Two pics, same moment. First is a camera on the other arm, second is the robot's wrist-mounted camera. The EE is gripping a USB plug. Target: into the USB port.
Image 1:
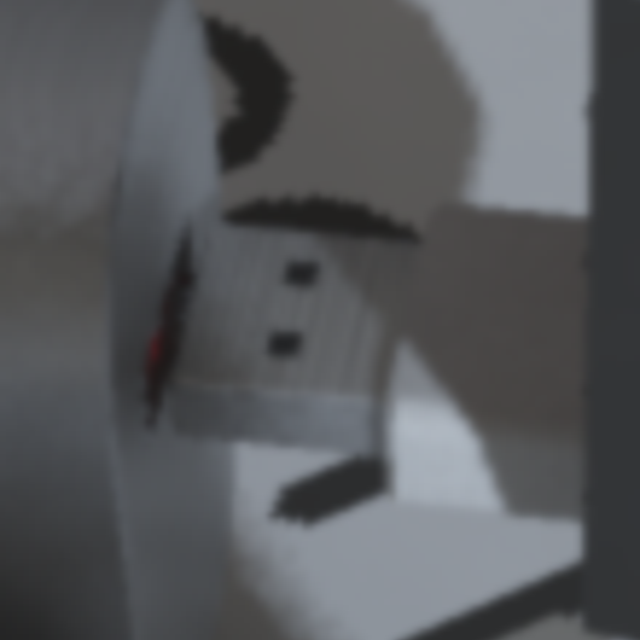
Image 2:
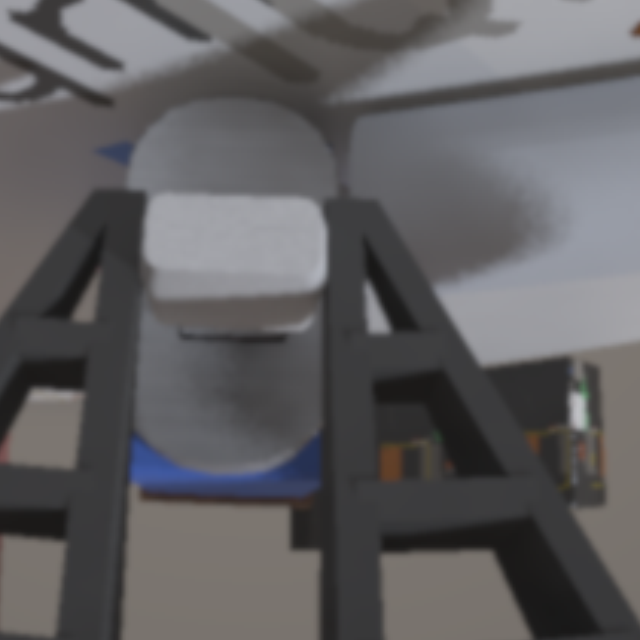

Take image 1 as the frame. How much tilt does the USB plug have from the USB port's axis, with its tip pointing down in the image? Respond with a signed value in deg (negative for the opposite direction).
0
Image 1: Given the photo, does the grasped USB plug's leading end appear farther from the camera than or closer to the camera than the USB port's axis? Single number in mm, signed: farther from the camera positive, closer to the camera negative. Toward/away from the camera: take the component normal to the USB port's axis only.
-0.1
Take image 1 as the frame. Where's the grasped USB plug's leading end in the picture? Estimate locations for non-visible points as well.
(191, 328)
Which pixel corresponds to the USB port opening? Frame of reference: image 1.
(168, 327)
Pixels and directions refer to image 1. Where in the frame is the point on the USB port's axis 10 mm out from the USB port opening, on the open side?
(349, 346)
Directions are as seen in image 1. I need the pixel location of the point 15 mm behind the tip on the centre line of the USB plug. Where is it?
(464, 356)
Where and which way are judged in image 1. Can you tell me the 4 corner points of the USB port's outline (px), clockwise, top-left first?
(187, 214), (193, 279), (150, 442), (143, 378)
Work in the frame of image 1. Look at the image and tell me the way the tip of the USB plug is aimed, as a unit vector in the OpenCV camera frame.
[-0.99, -0.12, 0.10]
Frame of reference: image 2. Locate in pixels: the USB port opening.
(233, 319)
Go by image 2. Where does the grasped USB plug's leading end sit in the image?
(233, 318)
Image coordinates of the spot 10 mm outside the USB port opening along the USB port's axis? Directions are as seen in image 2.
(233, 300)
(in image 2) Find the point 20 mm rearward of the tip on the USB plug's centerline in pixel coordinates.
(233, 276)
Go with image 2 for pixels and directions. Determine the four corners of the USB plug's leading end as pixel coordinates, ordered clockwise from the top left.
(183, 297), (284, 301), (283, 338), (181, 334)
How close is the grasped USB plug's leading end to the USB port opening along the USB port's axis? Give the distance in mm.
1.3 mm
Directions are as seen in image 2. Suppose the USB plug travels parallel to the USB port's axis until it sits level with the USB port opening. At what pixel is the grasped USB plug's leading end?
(233, 320)
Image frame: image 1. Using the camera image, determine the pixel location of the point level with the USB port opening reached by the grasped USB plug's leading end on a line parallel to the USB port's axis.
(168, 326)
